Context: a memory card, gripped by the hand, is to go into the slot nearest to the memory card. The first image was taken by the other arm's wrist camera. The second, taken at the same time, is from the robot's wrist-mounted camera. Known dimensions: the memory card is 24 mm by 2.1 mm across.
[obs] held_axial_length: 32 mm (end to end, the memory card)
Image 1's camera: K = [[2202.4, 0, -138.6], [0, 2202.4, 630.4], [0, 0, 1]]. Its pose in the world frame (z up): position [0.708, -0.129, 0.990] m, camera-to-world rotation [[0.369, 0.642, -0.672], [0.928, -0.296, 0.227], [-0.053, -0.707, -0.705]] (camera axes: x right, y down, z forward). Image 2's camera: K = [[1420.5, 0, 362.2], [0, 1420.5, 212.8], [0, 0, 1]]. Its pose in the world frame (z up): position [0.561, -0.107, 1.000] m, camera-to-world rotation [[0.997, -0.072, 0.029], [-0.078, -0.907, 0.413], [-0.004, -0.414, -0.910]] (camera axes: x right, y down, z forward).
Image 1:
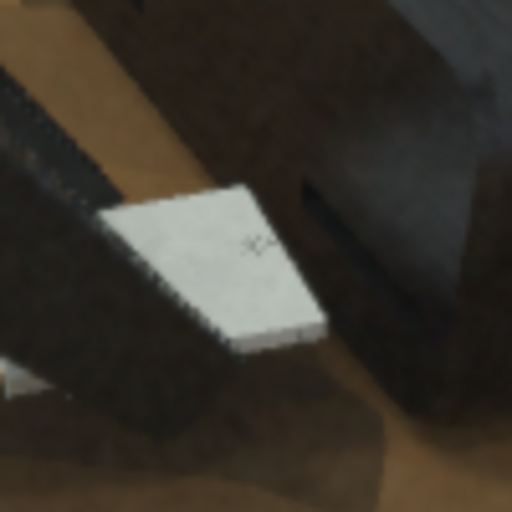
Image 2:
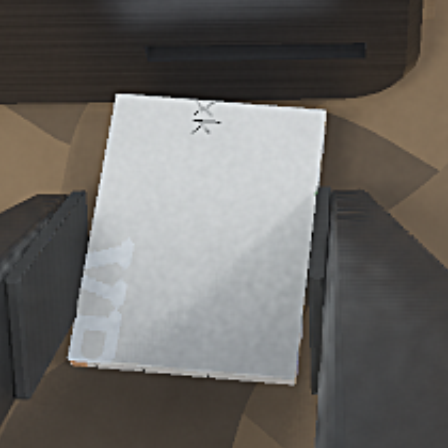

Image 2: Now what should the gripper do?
Tilt the memory card's back end 6° right, pivoting on its leading end. Shift the memory card 4 mm right and 2 mm toward the camera. Then guide it straight in.
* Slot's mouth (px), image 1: [359, 255]
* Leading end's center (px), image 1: [284, 259]
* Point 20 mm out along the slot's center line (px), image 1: [174, 301]
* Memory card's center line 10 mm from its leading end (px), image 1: [189, 276]
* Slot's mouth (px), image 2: [255, 52]
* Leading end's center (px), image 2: [222, 105]
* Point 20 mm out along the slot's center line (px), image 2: [252, 210]
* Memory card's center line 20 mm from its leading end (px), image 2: [197, 267]
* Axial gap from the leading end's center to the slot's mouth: 6 mm
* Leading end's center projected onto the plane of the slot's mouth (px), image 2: [223, 58]
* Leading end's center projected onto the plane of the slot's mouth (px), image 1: [340, 245]
